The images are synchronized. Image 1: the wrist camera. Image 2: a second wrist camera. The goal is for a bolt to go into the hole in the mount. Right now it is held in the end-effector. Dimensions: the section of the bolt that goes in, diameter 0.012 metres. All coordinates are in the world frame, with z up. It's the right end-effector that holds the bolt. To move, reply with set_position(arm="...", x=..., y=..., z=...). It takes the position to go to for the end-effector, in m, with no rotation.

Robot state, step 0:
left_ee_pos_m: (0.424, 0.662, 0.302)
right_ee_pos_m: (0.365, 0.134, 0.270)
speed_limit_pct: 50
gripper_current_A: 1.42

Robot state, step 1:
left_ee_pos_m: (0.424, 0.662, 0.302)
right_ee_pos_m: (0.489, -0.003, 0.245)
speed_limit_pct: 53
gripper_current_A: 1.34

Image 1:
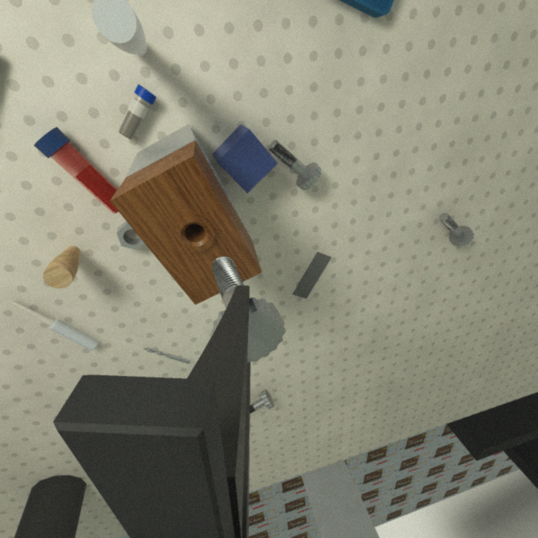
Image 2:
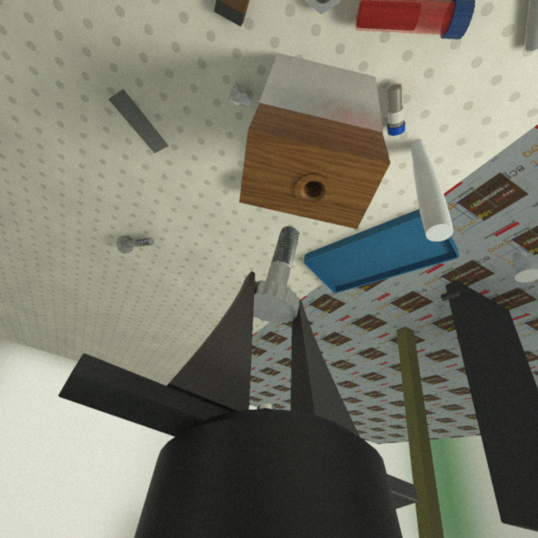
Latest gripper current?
1.34 A
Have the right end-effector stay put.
set_position(arm="right", x=0.489, y=-0.003, z=0.245)
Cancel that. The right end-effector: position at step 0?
(0.365, 0.134, 0.270)
